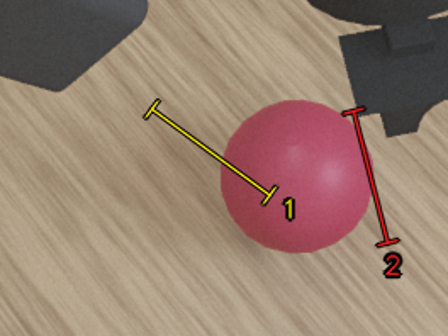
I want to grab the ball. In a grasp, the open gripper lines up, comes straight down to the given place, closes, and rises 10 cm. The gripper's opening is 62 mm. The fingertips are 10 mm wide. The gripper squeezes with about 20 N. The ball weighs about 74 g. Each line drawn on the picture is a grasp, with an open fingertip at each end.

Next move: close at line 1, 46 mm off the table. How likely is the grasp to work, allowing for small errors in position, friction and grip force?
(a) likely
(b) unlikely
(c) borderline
b
